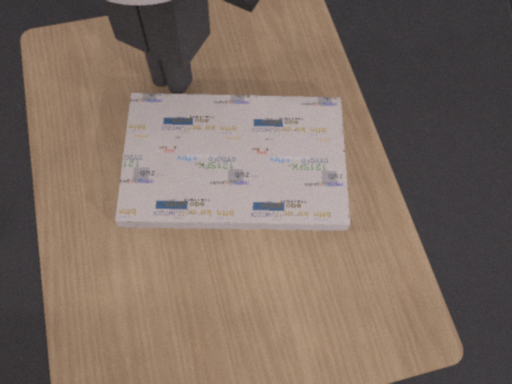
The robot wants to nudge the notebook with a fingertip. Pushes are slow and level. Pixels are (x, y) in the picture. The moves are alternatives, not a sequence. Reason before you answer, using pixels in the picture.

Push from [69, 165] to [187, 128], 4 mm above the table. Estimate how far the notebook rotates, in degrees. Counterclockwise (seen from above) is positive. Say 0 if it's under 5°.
Center of mass: [235, 159]
Looking along the push, its line passes 33 mm left of the center of mass.
Pushing on the left turns it clockwise.
Answer: -17

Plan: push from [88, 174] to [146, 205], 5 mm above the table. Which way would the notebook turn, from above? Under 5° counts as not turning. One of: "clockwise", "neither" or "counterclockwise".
Center of mass: [235, 159]
Looking along the push, its line passes 54 mm right of the center of mass.
Pushing on the right turns it counterclockwise.
Answer: counterclockwise

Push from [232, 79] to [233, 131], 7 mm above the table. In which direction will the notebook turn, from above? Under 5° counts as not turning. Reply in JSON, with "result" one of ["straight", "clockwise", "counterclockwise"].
Center of mass: [235, 159]
Looking along the push, its line passes 1 mm right of the center of mass.
That leaves almost no lever to turn it.
Answer: {"result": "straight"}

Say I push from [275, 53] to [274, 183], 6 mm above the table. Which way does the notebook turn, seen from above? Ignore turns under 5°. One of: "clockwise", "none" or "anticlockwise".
Center of mass: [235, 159]
Looking along the push, its line passes 25 mm left of the center of mass.
Pushing on the left turns it clockwise.
Answer: clockwise

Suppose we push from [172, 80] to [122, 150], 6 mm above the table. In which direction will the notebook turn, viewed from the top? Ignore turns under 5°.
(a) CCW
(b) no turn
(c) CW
Center of mass: [235, 159]
Looking along the push, its line passes 66 mm right of the center of mass.
Pushing on the right turns it counterclockwise.
Answer: a
